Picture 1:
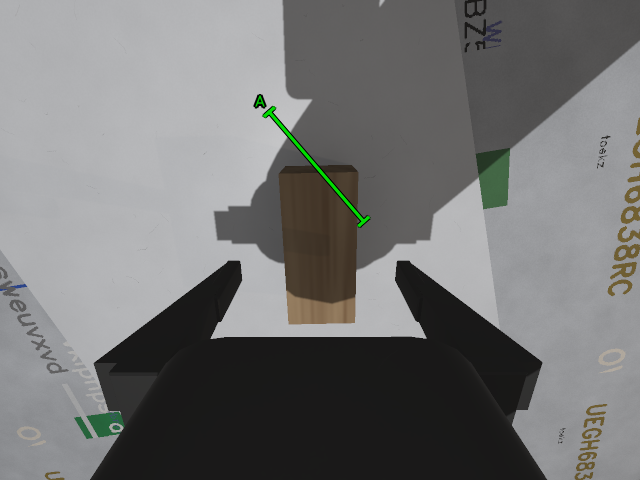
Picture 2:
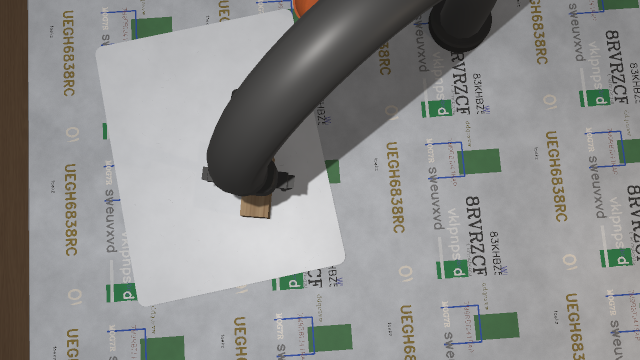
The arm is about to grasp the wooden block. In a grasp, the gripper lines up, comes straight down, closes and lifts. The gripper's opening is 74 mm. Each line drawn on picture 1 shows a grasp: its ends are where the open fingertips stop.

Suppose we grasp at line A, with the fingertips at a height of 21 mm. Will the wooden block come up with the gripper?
No.
